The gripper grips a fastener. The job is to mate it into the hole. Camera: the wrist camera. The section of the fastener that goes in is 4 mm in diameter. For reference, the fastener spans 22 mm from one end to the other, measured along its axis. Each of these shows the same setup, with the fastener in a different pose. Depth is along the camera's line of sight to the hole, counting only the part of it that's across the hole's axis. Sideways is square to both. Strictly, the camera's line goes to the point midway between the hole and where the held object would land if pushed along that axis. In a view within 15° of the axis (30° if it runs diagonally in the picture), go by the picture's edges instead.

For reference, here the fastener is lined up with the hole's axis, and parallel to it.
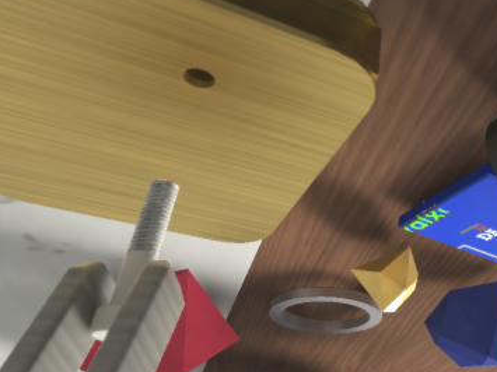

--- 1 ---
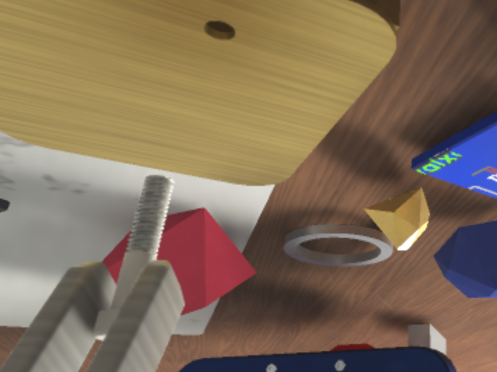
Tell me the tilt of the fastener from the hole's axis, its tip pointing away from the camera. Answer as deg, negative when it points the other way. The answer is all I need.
0.0
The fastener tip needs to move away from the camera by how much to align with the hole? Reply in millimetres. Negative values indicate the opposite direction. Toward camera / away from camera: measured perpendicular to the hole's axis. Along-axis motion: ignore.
-2.2
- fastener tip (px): (159,180)

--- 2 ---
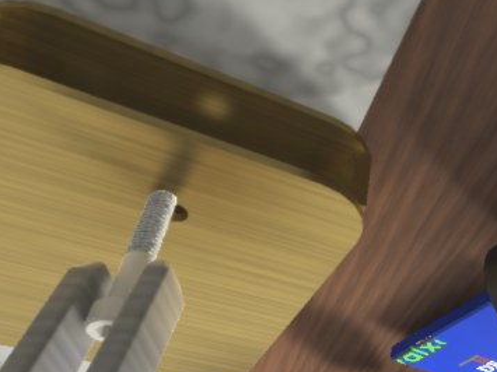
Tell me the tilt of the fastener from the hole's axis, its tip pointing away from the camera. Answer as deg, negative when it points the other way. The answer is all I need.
4.0
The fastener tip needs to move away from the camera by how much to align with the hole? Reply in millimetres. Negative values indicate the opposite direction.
3.4
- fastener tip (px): (163,197)

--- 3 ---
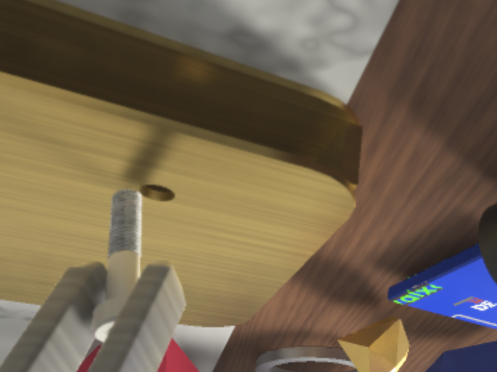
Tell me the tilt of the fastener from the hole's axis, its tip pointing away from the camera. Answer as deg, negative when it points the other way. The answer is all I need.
15.3
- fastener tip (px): (127,196)

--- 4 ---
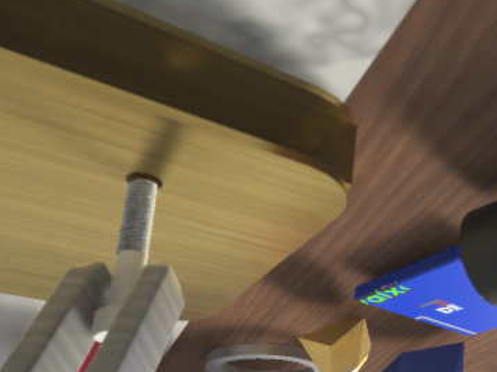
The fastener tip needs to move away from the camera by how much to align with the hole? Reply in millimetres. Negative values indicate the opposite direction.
-0.1
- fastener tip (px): (142,185)

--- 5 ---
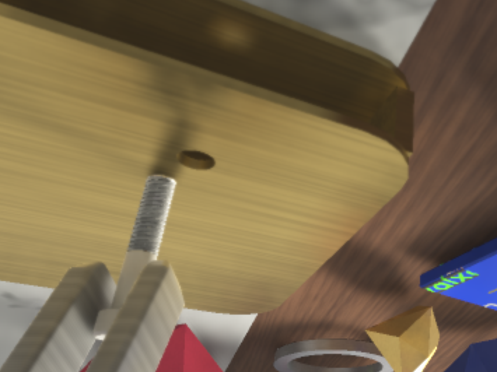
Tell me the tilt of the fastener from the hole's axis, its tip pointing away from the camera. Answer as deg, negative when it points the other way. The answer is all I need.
-6.0
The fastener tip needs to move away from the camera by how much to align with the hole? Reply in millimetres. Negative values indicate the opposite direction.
-7.1
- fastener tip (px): (161,180)

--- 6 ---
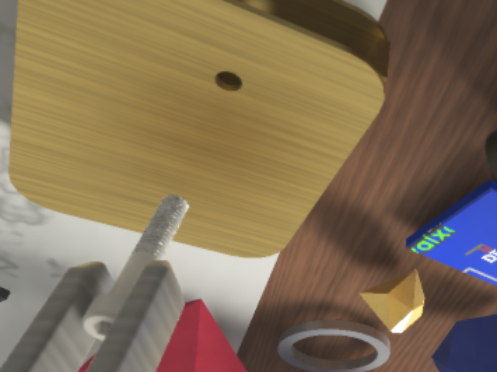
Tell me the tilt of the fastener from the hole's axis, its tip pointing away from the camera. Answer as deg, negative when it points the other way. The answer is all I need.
8.7
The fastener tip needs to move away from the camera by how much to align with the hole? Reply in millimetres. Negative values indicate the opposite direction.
1.5
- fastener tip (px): (175,203)

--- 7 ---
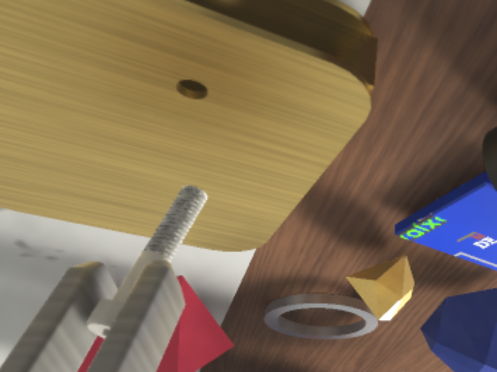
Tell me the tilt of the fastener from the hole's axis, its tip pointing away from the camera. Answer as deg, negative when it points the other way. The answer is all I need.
0.1
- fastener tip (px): (195,192)
